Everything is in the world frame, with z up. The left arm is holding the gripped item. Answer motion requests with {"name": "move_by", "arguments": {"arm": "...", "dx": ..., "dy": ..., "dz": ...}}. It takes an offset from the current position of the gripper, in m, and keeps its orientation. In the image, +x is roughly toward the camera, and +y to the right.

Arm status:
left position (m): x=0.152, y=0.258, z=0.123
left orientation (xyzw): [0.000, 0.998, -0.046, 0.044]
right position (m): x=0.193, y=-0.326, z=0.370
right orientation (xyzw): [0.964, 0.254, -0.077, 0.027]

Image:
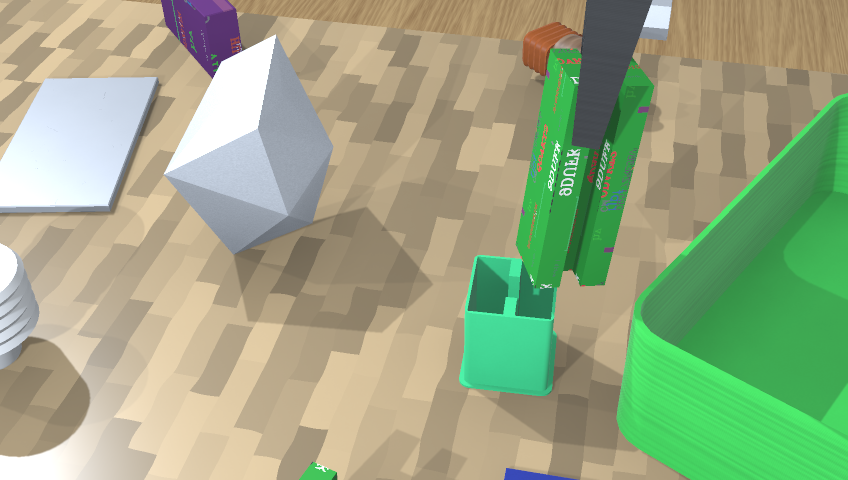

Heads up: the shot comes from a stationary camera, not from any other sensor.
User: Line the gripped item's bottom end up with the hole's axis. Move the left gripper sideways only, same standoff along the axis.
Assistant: {"name": "move_by", "arguments": {"arm": "left", "dx": 0.007, "dy": -0.019, "dz": 0.000}}
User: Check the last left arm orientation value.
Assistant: [0.000, 0.998, -0.046, 0.044]
